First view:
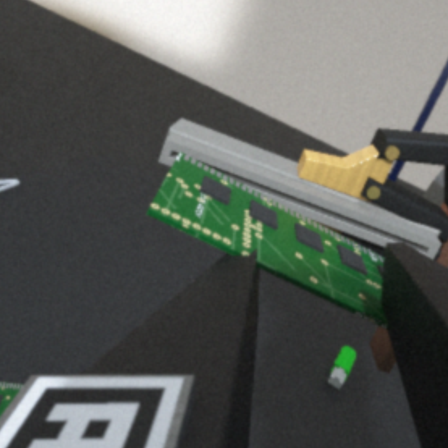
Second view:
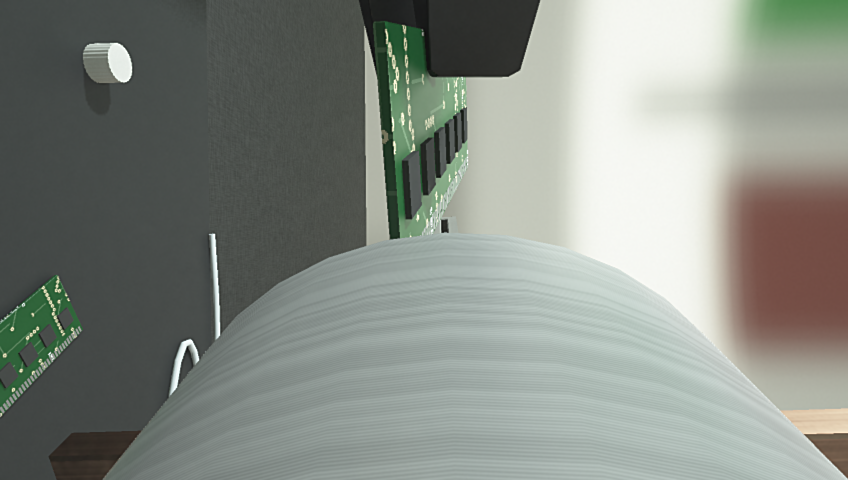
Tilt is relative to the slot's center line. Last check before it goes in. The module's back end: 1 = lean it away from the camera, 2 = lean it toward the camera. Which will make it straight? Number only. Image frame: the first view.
2
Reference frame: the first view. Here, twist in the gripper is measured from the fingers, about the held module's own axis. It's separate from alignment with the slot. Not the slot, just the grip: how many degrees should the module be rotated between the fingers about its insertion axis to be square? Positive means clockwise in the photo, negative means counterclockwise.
-30°
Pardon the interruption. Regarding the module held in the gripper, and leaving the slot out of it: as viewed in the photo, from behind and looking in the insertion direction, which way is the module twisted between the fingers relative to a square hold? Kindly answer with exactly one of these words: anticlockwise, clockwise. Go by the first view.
clockwise
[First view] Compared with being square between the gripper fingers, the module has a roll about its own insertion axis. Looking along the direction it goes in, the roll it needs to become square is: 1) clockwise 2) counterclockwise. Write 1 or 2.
2
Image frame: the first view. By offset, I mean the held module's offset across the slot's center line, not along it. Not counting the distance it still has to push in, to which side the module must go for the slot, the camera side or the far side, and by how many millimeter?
To the camera side, 1.5 mm.
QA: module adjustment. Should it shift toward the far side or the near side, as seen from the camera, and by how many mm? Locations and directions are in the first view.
Near side, 1.5 mm
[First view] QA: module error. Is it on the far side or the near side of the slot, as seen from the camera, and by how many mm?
Far side, 1.5 mm
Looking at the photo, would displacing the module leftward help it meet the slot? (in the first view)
Yes
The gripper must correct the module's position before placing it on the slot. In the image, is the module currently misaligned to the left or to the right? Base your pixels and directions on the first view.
To the right
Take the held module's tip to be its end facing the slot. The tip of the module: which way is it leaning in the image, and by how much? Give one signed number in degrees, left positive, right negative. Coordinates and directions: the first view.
5°
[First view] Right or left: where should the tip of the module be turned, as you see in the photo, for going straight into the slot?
right
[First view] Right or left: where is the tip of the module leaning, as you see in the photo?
left
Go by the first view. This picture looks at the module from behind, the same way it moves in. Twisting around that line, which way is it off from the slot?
Clockwise.
